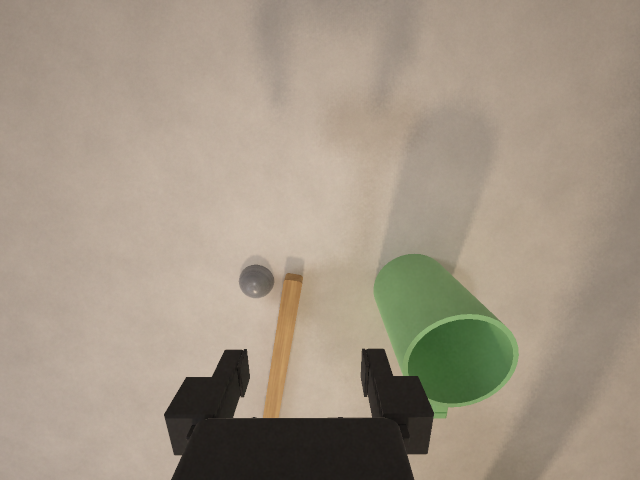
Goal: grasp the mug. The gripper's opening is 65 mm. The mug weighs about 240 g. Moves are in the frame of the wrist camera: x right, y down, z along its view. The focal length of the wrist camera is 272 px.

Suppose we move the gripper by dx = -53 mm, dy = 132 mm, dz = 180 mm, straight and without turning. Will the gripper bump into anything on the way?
Yes.

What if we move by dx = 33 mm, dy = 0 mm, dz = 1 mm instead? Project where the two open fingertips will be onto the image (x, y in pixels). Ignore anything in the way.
(305, 363) and (417, 362)

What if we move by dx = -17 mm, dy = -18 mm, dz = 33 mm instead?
(236, 315) and (329, 315)

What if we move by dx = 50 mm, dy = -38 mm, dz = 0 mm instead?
(334, 298) and (447, 297)

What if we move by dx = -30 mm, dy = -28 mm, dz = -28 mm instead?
(170, 330) and (306, 329)

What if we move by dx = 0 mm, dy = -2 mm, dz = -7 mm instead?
(245, 365) and (362, 364)

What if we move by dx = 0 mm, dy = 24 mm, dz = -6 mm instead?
(245, 411) and (362, 410)

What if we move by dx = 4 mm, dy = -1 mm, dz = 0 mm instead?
(256, 360) and (368, 360)
